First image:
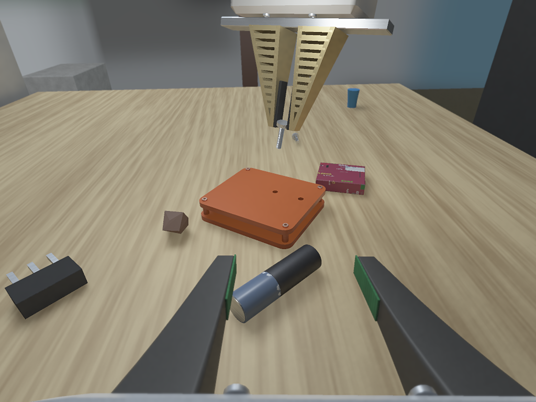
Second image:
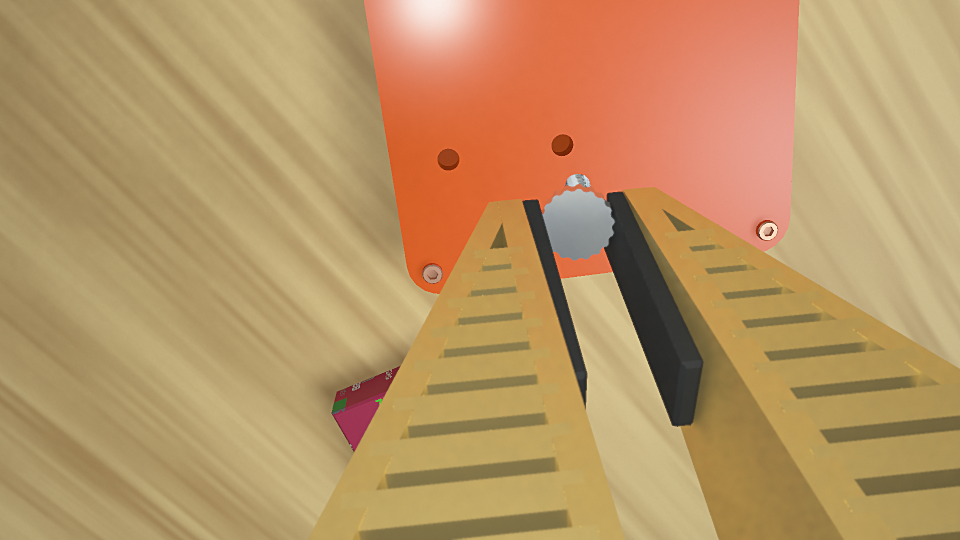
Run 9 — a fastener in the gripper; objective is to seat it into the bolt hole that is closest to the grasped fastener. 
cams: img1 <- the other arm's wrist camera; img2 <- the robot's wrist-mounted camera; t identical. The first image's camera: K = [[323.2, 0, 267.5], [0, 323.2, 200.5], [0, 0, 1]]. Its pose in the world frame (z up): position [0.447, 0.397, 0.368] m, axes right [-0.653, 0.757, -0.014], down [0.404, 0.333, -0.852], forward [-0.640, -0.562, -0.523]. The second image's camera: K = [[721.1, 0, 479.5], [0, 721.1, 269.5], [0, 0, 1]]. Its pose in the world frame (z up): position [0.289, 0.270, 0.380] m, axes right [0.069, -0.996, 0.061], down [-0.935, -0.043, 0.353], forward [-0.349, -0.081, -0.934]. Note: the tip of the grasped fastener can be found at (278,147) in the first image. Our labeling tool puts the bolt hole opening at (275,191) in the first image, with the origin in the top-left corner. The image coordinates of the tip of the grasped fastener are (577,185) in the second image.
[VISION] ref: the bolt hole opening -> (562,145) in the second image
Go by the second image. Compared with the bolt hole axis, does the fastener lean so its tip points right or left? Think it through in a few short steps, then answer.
Tip at (577,185)
20 mm back along its center line: (576,221)
If it were straight, that would be at (606,222)
The difference has a component of 29.0 px left
At about 7.57 px/mm, that's 29.0 / 7.57 = 3.8 mm
Its rear end leans asin(3.8 / 20) = 11° that way, so its tip points right
Answer: right
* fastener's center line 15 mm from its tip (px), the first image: (281,130)
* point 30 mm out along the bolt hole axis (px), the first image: (275,159)
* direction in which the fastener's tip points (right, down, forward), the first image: [-0.14, 0.78, 0.62]
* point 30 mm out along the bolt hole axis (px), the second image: (591,178)
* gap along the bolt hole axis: 42.1 mm
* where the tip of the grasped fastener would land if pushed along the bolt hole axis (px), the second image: (540,136)
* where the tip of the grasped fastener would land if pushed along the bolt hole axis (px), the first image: (278,194)
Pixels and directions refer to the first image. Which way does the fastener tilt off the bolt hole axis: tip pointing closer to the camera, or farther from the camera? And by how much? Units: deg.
7° farther
